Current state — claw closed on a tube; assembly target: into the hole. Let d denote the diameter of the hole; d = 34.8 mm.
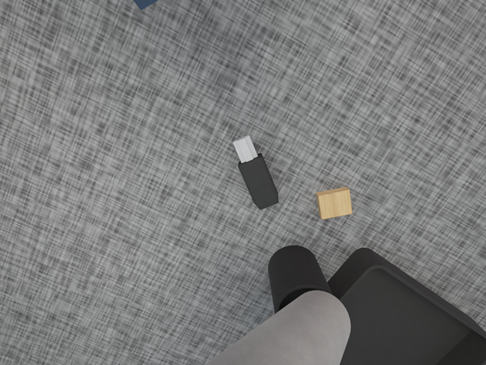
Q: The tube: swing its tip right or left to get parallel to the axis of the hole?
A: Left

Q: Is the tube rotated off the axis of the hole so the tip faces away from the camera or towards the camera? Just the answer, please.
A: Away
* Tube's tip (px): (319, 321)
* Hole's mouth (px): (306, 312)
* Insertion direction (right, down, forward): [-0.01, -0.27, 0.96]
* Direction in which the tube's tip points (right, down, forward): [0.41, 0.15, 0.90]
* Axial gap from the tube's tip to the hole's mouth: 11.4 mm
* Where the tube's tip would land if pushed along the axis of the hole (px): (314, 308)
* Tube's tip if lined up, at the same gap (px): (310, 325)
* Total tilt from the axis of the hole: 35°
